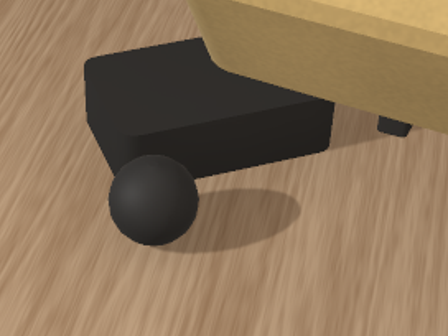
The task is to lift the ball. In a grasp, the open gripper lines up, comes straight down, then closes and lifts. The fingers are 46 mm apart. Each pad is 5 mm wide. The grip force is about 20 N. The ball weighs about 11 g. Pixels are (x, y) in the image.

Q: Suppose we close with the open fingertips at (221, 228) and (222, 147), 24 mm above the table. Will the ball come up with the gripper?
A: No
